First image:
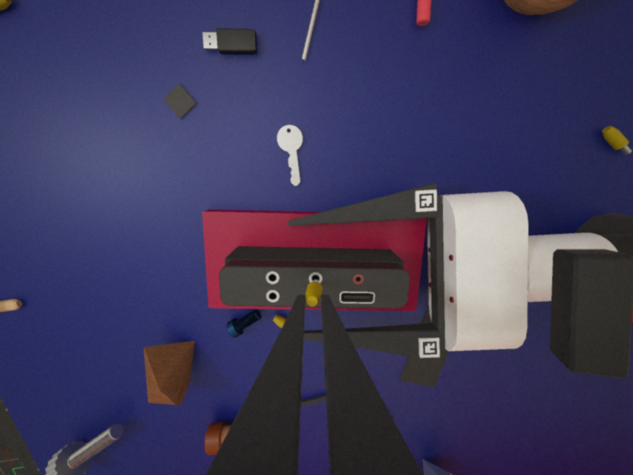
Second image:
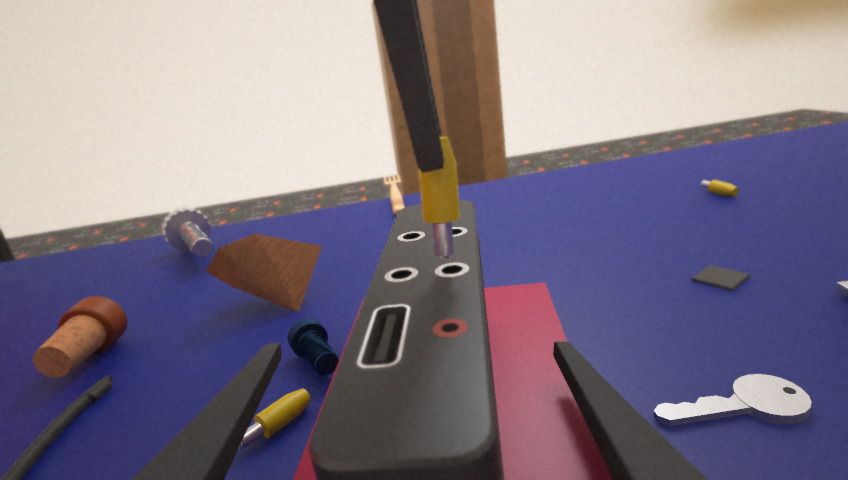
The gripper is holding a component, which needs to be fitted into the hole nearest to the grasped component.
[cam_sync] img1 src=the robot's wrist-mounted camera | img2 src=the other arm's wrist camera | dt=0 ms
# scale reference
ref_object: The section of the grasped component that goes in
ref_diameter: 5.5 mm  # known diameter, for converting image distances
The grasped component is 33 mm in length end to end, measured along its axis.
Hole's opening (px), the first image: (315, 278)
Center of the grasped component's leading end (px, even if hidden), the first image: (315, 282)
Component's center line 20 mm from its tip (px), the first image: (313, 293)
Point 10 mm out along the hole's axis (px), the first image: (315, 283)
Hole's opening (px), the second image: (452, 269)
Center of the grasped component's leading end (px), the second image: (444, 256)
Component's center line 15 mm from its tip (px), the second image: (440, 204)
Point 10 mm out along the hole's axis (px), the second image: (447, 237)
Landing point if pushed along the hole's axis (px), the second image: (446, 270)
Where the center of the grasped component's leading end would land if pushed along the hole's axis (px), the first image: (315, 280)
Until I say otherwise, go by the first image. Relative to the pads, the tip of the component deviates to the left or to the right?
Right
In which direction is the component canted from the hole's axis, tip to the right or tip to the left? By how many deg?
Right, 4 deg
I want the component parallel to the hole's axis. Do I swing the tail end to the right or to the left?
Right
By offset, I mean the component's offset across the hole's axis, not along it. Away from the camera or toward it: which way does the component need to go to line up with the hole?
toward
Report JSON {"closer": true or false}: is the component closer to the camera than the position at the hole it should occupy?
{"closer": false}
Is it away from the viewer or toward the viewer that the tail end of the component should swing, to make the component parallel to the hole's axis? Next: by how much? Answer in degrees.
Away, 3 deg
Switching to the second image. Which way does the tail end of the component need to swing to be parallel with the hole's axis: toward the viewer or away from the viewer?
Toward
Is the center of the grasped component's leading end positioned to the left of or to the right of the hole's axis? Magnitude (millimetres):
Left, 1.6 mm
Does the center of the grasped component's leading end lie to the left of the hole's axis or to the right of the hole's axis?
Left
